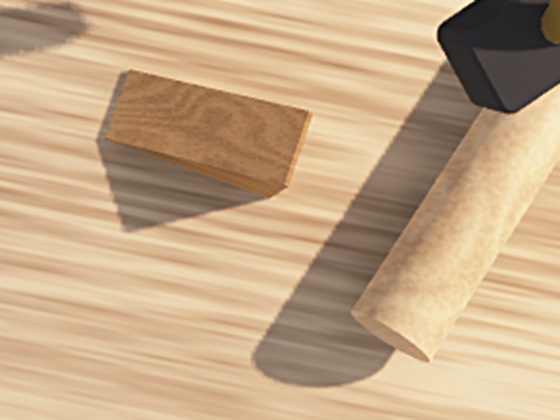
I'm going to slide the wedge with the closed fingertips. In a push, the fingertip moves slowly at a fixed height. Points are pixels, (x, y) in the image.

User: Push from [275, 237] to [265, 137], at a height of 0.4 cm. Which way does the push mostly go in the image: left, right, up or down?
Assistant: up

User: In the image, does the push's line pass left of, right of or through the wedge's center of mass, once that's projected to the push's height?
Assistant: Right of it

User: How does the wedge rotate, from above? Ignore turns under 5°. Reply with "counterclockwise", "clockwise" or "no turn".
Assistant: counterclockwise
